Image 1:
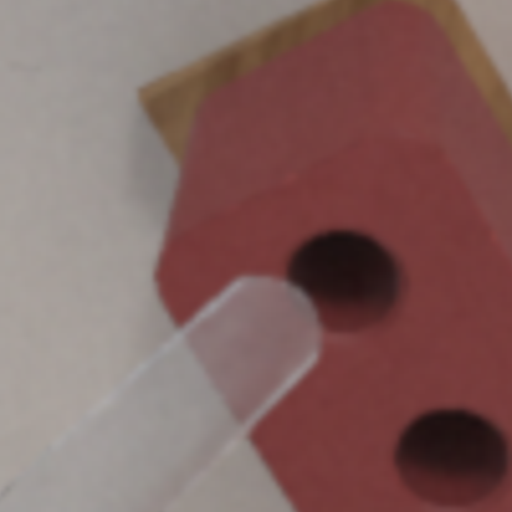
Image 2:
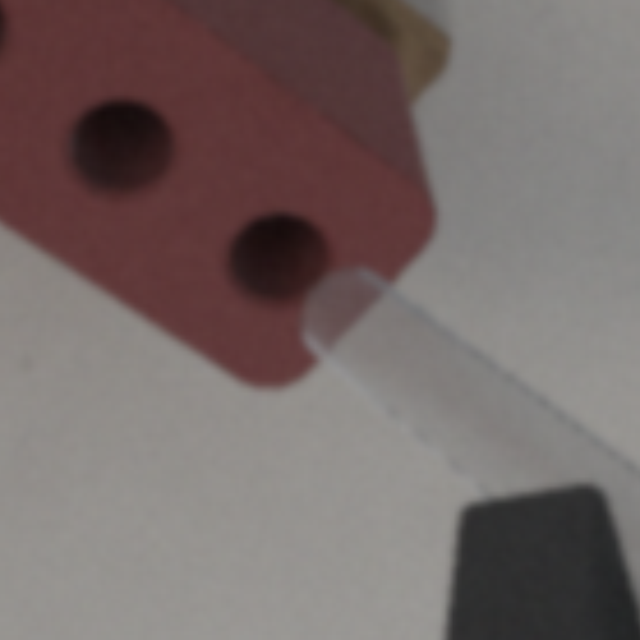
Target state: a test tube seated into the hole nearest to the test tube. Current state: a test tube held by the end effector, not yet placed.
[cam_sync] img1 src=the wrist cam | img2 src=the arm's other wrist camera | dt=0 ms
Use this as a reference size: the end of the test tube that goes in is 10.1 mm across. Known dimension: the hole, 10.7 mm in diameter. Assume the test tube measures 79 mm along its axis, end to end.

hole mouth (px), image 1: (341, 285)
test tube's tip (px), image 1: (272, 323)
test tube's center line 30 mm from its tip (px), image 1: (118, 470)
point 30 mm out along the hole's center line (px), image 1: (334, 427)
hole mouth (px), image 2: (280, 259)
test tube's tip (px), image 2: (344, 312)
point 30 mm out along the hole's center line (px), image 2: (290, 403)
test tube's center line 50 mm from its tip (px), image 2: (581, 500)
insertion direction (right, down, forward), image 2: [-0.20, -0.39, 0.90]
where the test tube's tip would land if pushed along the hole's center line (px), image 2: (336, 254)
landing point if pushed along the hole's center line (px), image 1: (279, 267)
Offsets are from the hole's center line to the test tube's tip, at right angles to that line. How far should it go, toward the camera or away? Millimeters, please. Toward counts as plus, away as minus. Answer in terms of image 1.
-1.3 mm
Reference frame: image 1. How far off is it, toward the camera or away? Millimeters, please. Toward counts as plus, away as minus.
+1.3 mm
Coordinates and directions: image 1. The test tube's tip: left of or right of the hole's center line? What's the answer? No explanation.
left
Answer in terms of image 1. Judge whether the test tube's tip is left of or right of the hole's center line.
left
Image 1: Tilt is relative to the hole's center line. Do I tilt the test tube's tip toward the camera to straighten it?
No.
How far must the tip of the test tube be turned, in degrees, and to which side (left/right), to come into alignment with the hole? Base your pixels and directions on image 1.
21 degrees, left
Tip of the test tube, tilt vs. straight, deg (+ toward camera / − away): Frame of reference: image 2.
-7°
